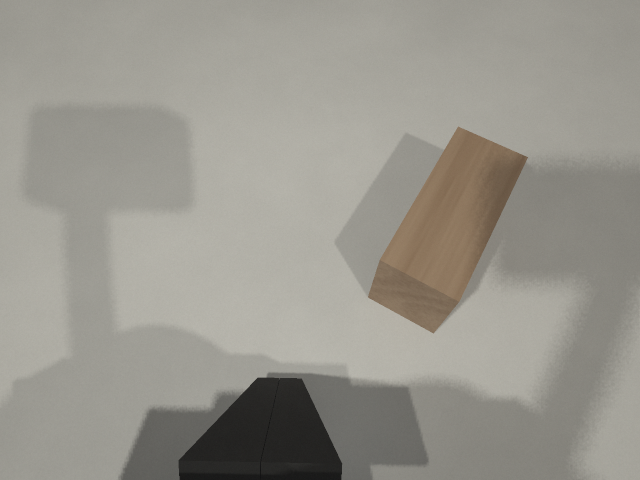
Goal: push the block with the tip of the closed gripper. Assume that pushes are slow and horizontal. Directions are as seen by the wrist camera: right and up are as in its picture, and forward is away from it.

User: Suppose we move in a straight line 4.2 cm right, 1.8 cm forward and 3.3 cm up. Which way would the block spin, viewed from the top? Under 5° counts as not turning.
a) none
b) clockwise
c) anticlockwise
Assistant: a

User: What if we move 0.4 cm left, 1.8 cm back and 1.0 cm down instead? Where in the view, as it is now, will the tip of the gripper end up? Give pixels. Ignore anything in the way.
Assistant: (263, 431)

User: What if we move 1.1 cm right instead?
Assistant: (312, 382)
